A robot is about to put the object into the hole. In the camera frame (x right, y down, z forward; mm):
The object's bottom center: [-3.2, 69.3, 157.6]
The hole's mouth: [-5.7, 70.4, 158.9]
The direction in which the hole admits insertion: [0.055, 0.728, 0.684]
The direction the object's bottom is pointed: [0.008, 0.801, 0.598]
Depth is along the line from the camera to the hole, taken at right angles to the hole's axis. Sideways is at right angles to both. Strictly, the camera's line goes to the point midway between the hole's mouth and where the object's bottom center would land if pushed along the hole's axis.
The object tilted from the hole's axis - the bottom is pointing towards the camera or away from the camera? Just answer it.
towards

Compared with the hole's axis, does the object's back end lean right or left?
right

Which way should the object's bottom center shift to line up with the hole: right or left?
left

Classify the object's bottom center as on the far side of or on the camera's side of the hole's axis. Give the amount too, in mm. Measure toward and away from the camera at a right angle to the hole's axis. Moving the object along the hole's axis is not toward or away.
0.7 mm to the camera's side
